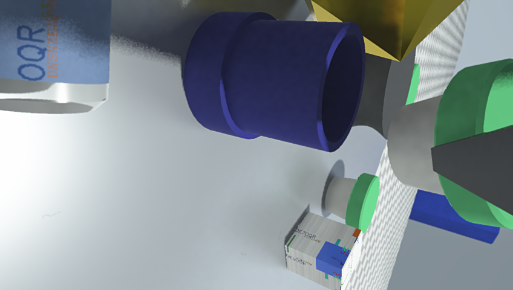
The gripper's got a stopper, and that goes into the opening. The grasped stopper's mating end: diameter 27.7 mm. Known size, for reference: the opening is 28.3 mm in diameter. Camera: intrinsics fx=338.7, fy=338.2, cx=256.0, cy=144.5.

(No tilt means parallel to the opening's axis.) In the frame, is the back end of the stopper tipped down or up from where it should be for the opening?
up

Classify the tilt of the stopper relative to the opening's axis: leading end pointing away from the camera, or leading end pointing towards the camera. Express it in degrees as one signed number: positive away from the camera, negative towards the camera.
26

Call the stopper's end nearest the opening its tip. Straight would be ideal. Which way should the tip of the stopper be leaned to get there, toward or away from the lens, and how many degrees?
Toward the lens, 26°

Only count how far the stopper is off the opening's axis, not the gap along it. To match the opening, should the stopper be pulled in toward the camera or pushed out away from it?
Pulled in

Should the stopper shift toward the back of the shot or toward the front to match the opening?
Toward the front
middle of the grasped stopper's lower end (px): [413, 145]
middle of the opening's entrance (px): [344, 90]
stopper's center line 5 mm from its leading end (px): [430, 145]
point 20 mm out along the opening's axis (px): [427, 101]
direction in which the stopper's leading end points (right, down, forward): [-0.54, 0.02, 0.84]

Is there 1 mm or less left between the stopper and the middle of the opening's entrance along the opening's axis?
no
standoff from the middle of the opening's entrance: 17 mm
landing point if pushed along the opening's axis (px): [356, 133]
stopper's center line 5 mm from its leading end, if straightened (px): [432, 149]
